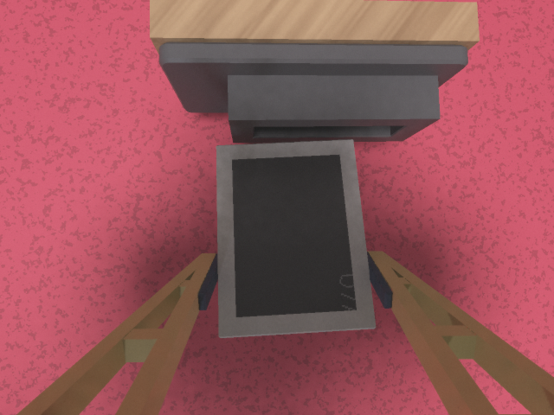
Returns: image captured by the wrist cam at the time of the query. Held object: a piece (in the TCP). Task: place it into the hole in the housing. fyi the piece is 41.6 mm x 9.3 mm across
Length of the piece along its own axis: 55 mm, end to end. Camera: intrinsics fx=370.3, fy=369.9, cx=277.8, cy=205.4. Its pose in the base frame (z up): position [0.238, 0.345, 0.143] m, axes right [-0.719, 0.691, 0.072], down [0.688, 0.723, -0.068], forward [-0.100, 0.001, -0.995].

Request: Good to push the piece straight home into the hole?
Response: Not yet. Tilt the piece's back end 3° left and 11° to the far side, pivoting on its leading end. Roll it 3° clockwise, as seen from its back end. Move the piece 13.3 mm right and 3.2 mm to the near side. Then push it straight in.

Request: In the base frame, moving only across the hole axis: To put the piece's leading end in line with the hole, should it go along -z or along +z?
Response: +z

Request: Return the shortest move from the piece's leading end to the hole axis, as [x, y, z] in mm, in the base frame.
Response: [-9.3, 8.5, 5.2]

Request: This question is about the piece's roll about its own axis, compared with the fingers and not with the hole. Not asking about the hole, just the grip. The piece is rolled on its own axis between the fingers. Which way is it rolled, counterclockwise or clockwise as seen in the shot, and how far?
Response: Clockwise, 2°

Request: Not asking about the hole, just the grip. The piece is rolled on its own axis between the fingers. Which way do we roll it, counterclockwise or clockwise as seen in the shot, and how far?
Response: Counterclockwise, 2°

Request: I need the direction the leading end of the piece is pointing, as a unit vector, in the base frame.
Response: [-0.65, -0.74, -0.20]

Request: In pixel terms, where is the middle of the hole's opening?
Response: [327, 132]

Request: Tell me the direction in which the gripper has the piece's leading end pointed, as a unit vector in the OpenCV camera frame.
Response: [-0.06, -0.96, 0.26]

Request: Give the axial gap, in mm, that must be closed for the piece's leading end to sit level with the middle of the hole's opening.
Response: 3.6 mm

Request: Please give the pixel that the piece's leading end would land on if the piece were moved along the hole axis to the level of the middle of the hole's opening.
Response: [284, 136]

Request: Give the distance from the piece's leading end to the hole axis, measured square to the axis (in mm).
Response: 13.6
